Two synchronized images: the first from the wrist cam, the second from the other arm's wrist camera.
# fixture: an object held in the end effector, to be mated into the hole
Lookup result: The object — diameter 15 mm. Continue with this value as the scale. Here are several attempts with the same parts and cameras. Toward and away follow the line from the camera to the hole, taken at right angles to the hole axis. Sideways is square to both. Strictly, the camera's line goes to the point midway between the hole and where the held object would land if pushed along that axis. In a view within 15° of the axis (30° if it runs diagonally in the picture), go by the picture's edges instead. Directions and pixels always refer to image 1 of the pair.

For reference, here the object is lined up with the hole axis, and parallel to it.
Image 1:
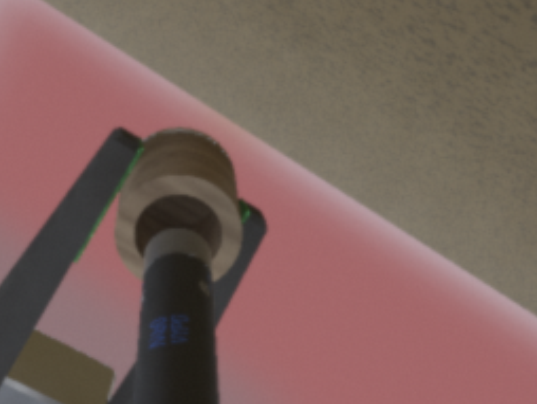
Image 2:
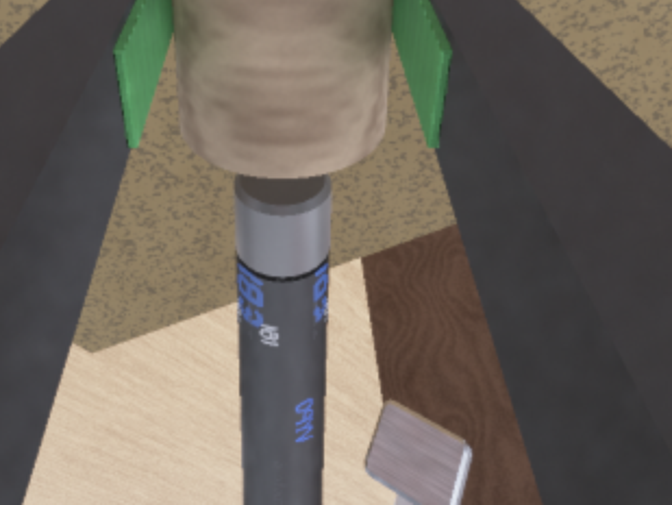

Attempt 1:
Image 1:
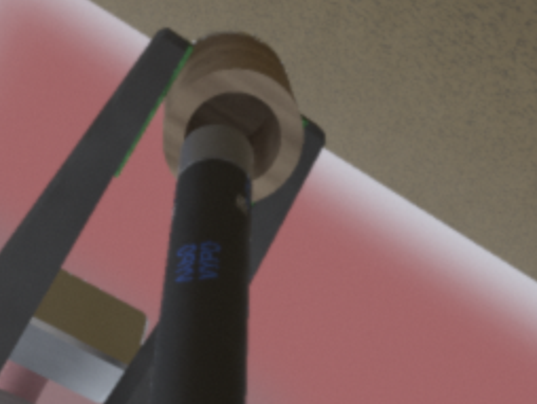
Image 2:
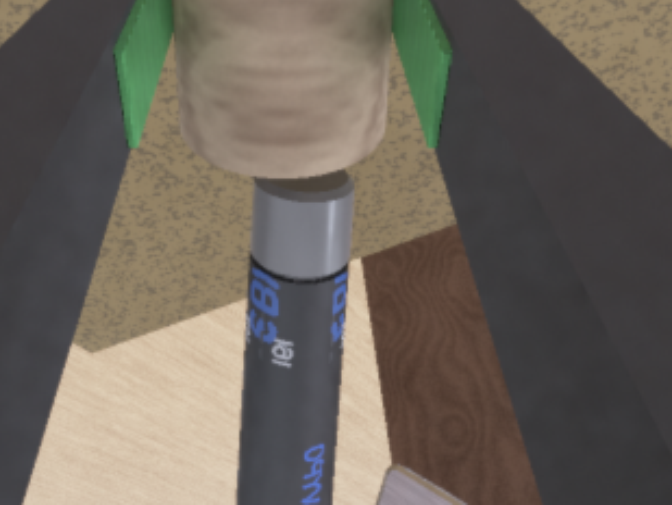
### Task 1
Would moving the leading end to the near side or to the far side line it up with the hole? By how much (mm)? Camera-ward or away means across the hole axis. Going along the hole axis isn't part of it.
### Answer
0.7 mm to the far side
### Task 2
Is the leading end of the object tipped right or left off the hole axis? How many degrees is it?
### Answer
6° right
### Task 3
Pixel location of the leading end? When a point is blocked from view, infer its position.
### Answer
(216,154)

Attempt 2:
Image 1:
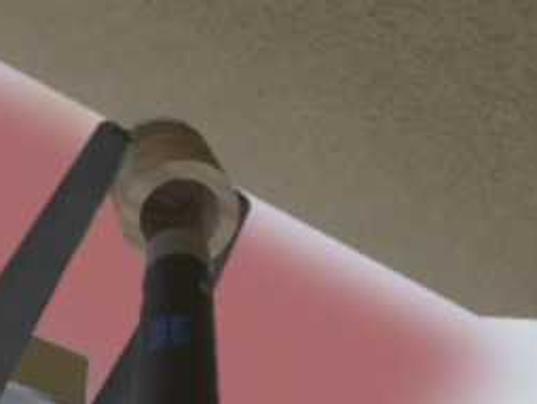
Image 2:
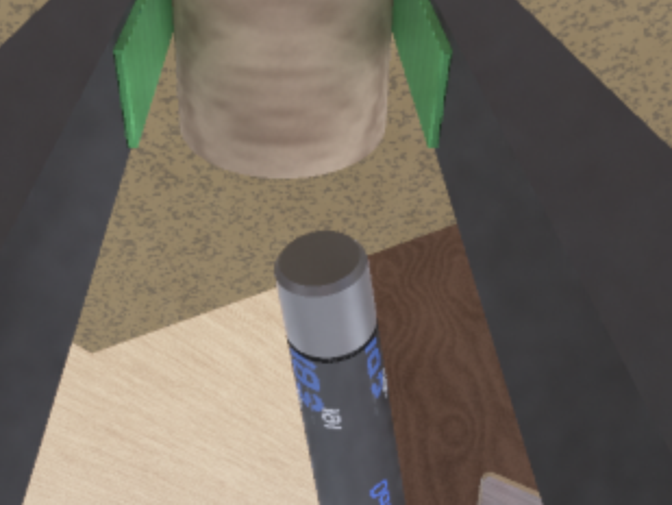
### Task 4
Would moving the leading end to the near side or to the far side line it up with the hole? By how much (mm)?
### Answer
4.2 mm to the far side
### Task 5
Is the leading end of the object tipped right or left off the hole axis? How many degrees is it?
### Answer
10° right
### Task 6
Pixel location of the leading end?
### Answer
(177,256)

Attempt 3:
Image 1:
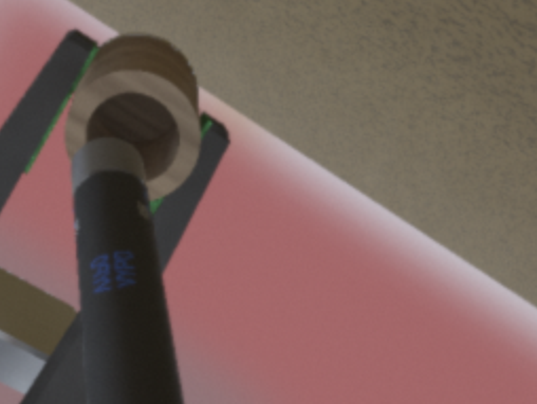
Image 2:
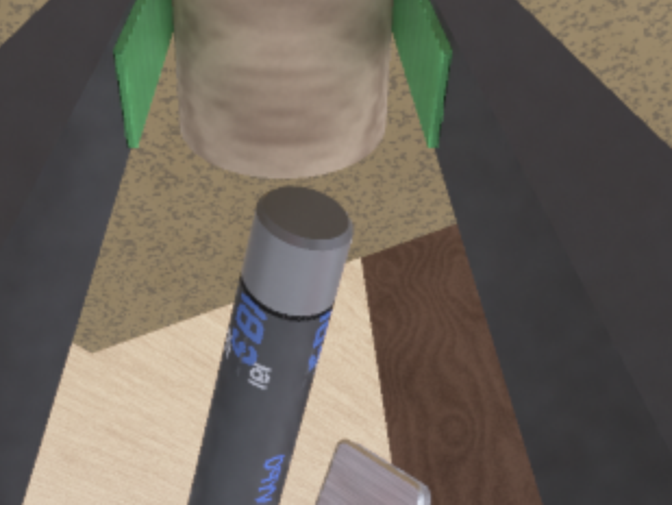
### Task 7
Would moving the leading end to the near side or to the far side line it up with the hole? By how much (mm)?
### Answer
1.4 mm to the near side
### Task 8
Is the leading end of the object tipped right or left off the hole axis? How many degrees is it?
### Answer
9° left
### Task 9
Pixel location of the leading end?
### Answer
(106,167)

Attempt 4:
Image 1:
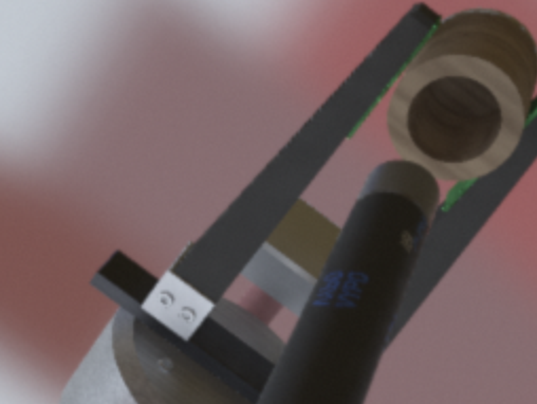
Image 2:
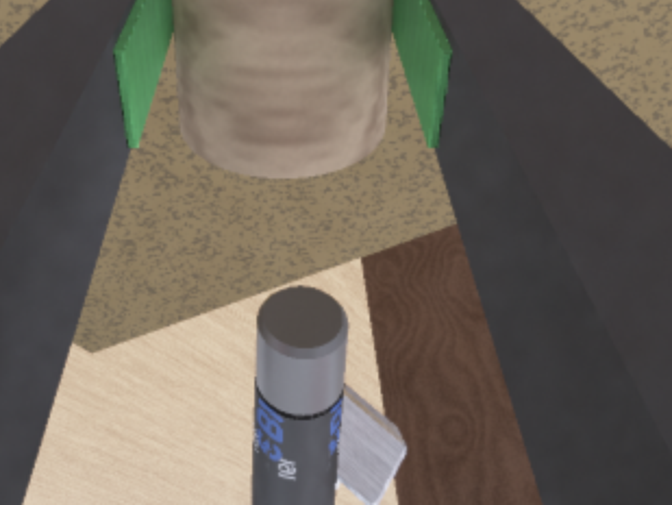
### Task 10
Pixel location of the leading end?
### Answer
(402,190)
